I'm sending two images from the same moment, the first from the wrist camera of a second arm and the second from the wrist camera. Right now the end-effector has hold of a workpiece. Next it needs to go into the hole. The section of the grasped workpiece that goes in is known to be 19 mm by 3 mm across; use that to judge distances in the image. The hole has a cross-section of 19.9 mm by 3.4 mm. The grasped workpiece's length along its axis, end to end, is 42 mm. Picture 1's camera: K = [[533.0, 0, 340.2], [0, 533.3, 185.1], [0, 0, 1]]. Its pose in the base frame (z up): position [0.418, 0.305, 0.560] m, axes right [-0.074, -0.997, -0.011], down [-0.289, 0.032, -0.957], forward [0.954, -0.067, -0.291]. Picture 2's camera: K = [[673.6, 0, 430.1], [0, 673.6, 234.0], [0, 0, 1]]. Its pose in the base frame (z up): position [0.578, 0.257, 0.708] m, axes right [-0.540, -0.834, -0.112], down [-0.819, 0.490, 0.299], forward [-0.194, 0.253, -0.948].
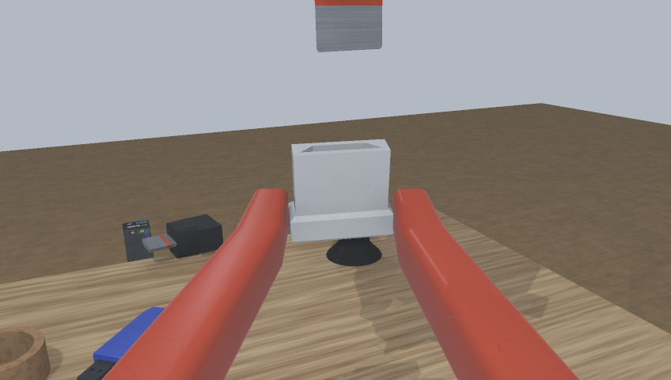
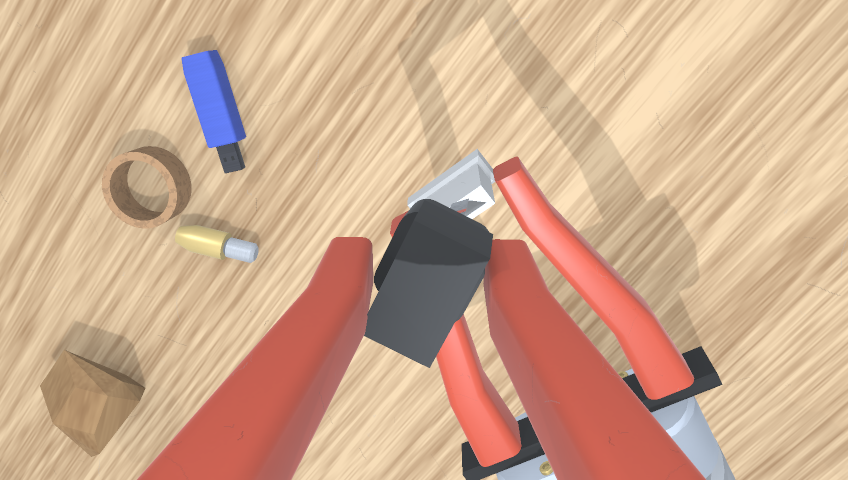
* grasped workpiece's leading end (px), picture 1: (347,50)
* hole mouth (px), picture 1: (340,147)
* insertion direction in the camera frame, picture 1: [0.00, 0.88, 0.47]
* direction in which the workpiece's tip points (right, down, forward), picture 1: [0.02, 0.96, 0.29]
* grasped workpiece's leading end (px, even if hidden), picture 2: (446,228)
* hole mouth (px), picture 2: (453,218)
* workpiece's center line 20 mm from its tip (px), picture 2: (436,256)
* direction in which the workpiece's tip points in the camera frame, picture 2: [0.13, -0.30, 0.95]
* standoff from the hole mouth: 21.3 mm
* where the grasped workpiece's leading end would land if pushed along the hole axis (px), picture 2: (444,193)
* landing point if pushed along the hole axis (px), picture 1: (346,134)

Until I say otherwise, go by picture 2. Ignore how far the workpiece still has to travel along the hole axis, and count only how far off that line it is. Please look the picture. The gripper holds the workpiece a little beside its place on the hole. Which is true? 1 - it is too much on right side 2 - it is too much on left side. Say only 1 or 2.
2

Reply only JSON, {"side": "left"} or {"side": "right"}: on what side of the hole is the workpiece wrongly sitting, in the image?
{"side": "left"}

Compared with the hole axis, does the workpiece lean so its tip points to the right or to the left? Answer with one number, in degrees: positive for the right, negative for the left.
6

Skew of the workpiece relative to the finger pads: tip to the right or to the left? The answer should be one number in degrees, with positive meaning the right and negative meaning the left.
7

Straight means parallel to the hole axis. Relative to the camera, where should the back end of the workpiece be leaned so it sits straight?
Away from the camera

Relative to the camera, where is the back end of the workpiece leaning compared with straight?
Toward the camera

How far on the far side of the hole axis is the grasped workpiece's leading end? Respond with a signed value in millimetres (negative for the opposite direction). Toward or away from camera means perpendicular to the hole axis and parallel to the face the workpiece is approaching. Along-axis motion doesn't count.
-7.5

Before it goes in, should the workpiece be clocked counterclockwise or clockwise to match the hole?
clockwise

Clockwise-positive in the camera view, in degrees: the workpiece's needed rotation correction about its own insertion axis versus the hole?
27°
